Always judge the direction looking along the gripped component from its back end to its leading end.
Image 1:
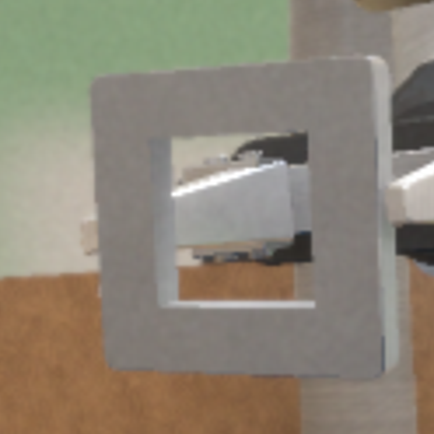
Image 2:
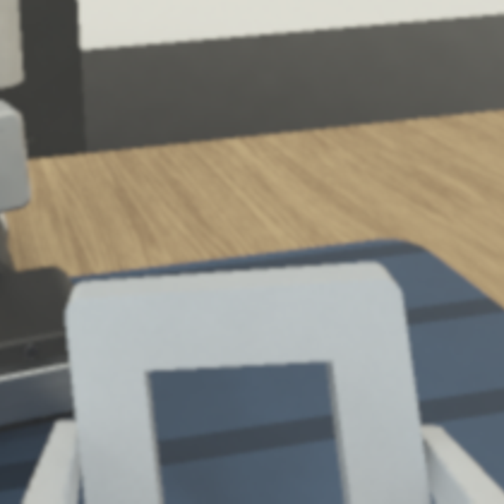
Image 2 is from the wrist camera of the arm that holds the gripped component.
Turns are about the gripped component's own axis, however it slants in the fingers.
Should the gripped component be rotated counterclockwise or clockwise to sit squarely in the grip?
clockwise
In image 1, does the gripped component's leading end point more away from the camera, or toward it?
toward
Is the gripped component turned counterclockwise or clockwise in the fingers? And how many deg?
4° counterclockwise
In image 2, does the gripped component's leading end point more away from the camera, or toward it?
away
